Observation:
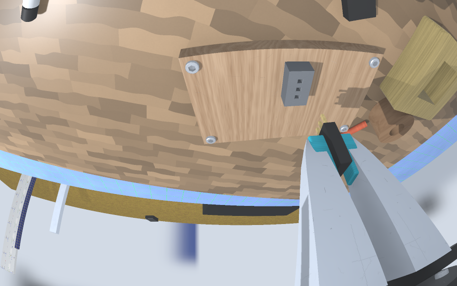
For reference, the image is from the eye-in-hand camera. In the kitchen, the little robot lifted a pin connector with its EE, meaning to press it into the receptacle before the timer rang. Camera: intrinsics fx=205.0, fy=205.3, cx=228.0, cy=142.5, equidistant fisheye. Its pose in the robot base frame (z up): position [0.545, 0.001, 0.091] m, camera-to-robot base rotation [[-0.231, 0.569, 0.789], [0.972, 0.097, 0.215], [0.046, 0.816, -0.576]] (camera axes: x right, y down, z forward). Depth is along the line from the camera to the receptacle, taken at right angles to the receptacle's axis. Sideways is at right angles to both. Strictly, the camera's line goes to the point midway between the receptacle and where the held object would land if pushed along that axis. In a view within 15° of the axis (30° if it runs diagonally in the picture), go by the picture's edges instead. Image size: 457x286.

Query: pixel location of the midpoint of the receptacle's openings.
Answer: (298, 89)
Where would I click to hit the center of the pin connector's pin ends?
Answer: (319, 122)
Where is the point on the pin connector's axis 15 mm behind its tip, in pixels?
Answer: (329, 146)
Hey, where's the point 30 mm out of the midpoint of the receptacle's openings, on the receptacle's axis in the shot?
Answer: (317, 139)
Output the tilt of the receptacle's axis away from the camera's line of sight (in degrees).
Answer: 44
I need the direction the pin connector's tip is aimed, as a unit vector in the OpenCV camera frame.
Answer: [-0.07, -0.80, 0.59]
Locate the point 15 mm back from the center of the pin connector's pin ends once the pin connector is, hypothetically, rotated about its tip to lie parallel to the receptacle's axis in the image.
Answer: (328, 146)
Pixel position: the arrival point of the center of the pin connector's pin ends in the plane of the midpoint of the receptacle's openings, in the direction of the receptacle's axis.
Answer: (312, 105)
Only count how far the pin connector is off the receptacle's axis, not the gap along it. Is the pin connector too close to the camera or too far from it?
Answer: Too far
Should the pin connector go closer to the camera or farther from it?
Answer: Closer
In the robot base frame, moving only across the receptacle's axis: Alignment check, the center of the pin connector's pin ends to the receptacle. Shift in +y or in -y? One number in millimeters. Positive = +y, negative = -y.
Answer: -13.3
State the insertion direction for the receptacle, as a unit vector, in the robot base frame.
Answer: [0.00, 0.00, -1.00]
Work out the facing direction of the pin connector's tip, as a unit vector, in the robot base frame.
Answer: [0.03, -0.02, -1.00]
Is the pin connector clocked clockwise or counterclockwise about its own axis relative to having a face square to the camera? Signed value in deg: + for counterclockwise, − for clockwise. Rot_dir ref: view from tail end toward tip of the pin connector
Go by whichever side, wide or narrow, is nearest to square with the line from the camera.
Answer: -30
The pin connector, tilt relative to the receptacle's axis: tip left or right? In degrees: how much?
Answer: 2 deg left
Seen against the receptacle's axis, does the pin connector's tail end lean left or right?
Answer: Right
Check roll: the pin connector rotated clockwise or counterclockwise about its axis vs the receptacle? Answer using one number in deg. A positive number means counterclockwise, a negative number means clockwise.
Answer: 0
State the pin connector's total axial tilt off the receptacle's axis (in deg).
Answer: 2
